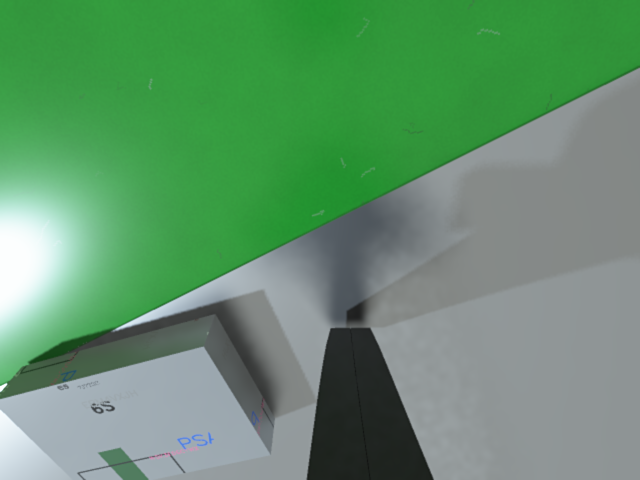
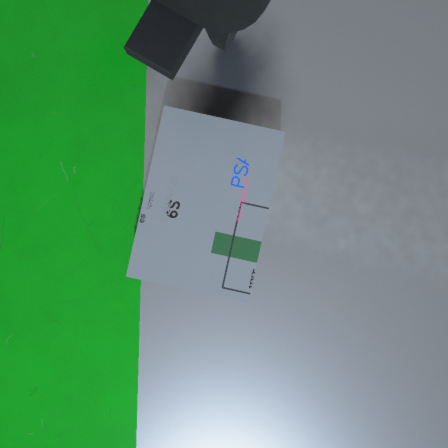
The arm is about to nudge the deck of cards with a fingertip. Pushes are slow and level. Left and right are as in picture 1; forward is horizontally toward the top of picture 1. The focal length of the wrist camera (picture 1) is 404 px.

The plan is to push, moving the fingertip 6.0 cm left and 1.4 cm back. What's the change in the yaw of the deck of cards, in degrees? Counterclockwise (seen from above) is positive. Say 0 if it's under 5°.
10

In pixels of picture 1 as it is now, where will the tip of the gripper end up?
[194, 361]

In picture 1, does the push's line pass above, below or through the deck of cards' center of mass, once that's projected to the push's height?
Above it

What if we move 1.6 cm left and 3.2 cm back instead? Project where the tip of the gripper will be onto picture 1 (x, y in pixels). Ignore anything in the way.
[307, 394]
